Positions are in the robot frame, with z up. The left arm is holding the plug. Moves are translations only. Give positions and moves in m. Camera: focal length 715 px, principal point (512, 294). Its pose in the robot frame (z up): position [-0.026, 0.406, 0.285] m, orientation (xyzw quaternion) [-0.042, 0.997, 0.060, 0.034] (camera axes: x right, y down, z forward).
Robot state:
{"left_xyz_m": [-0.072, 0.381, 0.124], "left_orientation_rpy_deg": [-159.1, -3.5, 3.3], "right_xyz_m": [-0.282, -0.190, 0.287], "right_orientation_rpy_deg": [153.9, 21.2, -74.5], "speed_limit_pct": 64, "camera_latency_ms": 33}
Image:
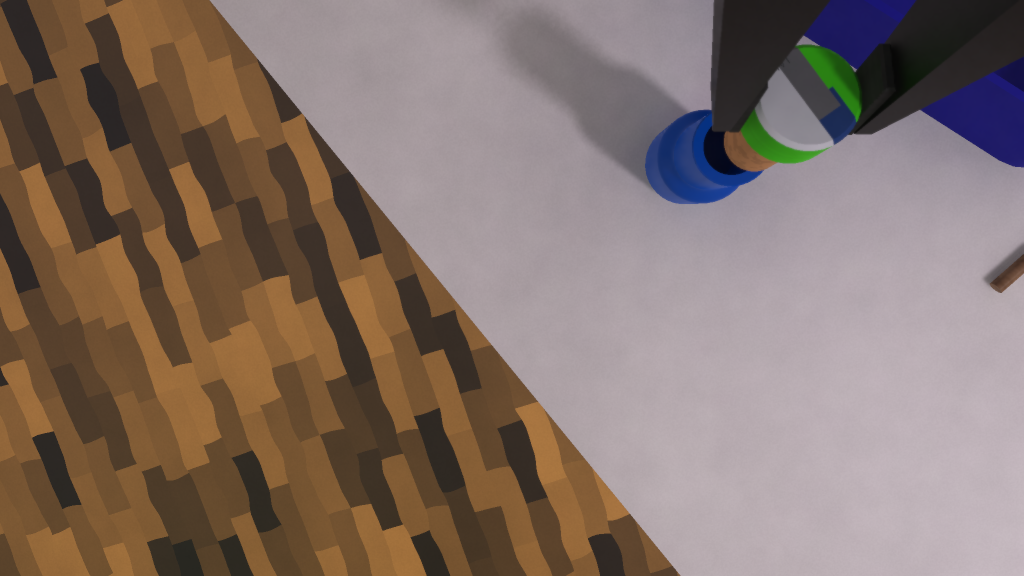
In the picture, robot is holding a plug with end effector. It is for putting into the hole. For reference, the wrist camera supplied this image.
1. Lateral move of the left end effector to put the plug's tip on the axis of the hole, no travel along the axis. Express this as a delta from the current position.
[0.000, -0.001, 0.000]

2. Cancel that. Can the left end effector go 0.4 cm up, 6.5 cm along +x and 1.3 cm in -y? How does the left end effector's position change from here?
[0.065, -0.013, 0.004]
